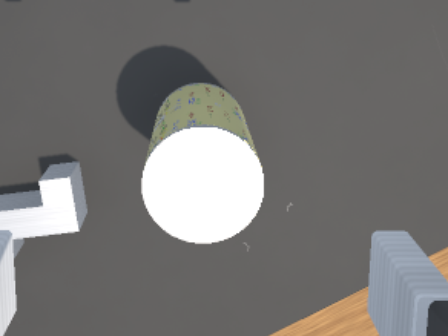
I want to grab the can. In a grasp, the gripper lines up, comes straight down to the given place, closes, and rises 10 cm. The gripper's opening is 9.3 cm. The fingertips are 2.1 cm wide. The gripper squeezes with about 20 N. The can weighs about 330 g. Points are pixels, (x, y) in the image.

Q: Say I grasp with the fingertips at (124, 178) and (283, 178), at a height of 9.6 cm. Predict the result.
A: It's held firmly, and lifts cleanly.
